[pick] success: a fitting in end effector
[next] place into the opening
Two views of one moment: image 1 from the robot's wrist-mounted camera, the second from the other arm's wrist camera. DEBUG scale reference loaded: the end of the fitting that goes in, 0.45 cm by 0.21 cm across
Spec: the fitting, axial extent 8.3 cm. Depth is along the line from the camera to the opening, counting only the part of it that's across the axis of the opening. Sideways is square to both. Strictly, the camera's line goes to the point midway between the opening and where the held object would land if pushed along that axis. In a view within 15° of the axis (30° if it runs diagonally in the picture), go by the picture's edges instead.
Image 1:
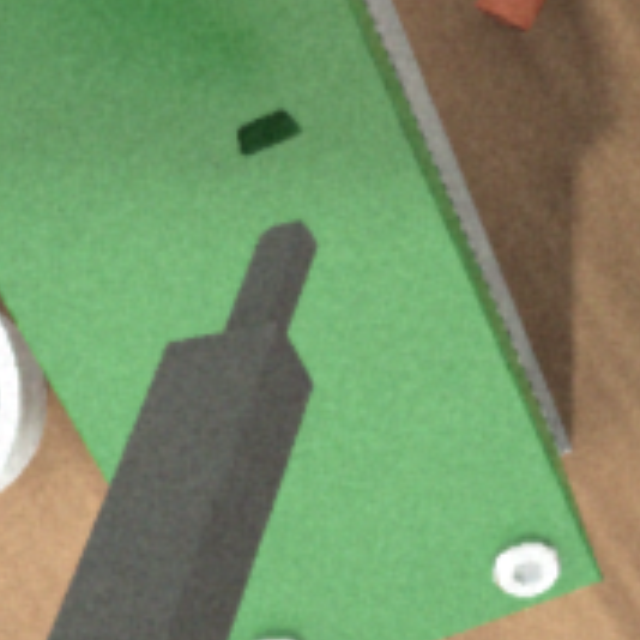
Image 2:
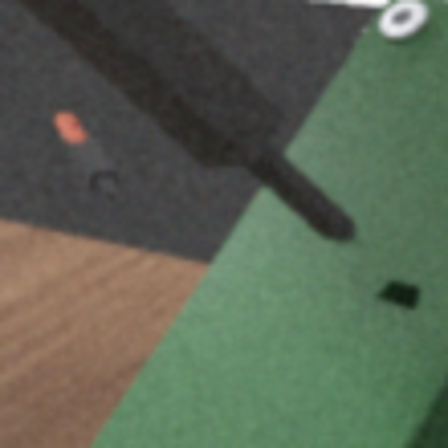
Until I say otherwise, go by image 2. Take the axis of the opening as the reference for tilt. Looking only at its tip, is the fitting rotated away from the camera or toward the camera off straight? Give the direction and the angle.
Toward the camera, 18.2°

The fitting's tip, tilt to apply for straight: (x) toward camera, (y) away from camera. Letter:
y

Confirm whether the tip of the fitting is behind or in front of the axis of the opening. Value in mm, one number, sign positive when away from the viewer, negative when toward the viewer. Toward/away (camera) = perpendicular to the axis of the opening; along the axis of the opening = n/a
-0.6

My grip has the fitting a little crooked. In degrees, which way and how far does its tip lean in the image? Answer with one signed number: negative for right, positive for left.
-11.9°

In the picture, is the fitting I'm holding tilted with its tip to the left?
No

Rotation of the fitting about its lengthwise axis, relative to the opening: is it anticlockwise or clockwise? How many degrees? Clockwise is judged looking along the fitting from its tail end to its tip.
1.4 degrees anticlockwise
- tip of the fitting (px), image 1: x=289, y=230
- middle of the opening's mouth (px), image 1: x=266, y=131
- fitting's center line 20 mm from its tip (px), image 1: x=220, y=418
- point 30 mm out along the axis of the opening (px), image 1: x=314, y=349
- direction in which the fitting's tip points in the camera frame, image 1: [0.30, -0.67, 0.68]
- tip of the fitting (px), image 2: x=346, y=235
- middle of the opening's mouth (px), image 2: x=400, y=293
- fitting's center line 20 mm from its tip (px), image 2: x=205, y=105
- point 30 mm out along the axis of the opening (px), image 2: x=281, y=112
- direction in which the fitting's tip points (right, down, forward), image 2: [0.69, 0.61, 0.38]
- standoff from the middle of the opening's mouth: 12.4 mm
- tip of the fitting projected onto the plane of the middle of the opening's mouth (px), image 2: x=392, y=304
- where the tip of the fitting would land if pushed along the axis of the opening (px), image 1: x=271, y=147
